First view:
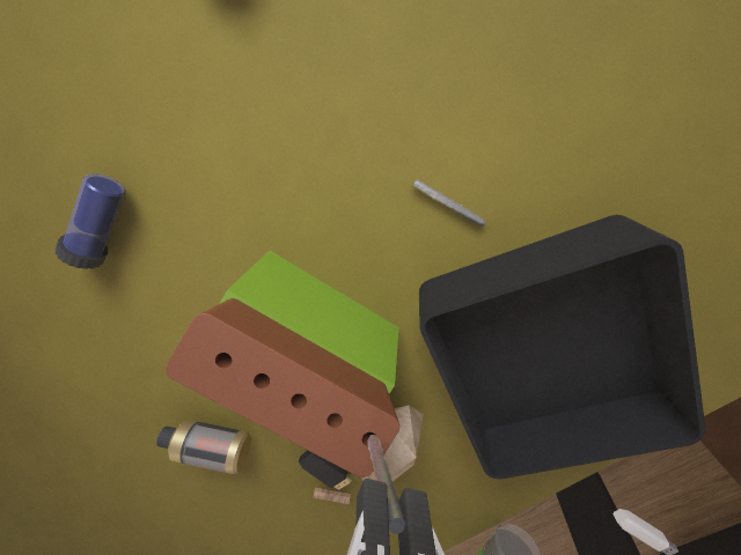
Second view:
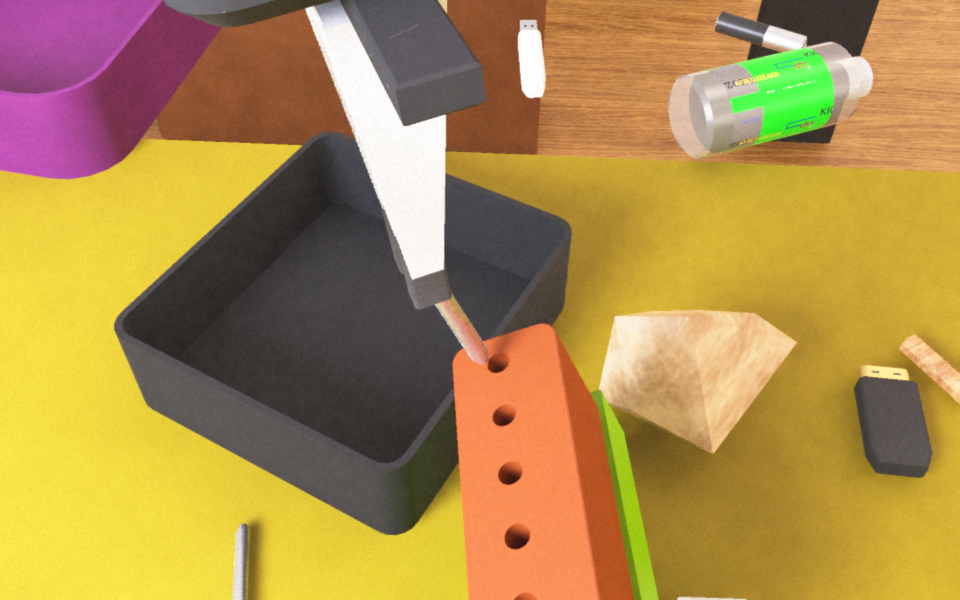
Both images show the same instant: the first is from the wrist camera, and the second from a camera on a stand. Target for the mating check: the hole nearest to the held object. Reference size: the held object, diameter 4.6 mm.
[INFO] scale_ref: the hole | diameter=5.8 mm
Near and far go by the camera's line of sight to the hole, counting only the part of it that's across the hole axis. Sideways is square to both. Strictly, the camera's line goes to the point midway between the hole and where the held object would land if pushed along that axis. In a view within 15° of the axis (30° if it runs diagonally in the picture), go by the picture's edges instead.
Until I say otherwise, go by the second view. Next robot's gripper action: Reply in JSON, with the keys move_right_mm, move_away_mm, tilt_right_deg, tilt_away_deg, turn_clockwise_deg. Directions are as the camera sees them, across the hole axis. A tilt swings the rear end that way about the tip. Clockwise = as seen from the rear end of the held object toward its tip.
{"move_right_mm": 2.6, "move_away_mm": -0.3, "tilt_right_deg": 0, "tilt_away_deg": -3, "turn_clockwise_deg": 0}

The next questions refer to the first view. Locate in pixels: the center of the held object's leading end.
x=372, y=437

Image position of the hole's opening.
x=369, y=439

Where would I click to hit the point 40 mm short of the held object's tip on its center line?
x=395, y=521

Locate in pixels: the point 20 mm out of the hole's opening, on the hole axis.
x=375, y=472

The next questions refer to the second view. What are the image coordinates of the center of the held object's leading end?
x=483, y=360

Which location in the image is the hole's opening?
x=498, y=362

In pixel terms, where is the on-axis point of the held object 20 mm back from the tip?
x=449, y=308

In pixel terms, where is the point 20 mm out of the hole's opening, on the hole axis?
x=466, y=314

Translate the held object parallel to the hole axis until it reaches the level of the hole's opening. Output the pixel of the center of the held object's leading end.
x=488, y=368

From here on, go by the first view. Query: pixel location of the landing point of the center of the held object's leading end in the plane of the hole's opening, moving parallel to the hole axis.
x=371, y=432
